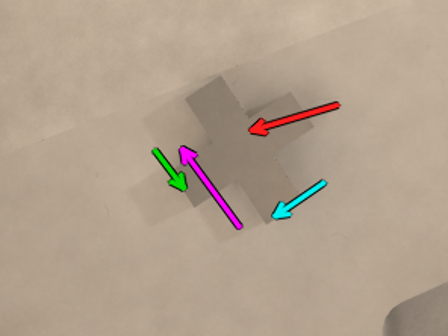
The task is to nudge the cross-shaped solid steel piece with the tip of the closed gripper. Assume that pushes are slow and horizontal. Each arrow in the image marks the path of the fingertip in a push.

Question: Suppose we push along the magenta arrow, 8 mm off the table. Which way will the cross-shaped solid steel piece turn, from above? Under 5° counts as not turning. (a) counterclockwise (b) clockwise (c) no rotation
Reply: b
